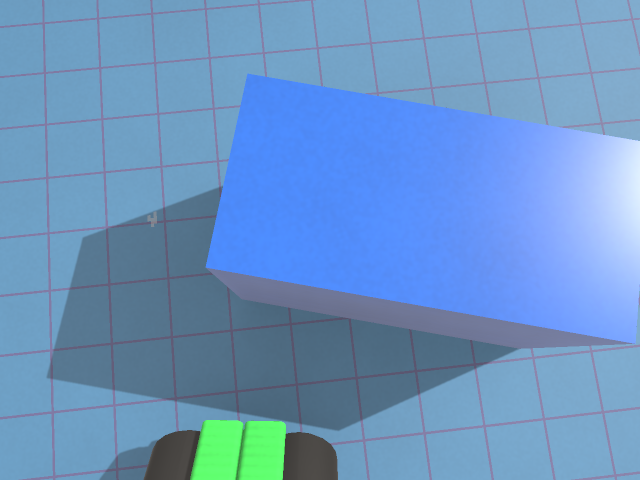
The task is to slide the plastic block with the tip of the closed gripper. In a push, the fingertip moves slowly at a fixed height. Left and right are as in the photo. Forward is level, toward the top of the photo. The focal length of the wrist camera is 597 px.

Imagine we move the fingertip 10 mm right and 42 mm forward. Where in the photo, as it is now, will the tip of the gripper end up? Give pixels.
(307, 218)

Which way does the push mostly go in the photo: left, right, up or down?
up

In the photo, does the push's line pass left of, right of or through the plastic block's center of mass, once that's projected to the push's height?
Left of it

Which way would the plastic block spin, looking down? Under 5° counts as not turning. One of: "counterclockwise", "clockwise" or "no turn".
clockwise
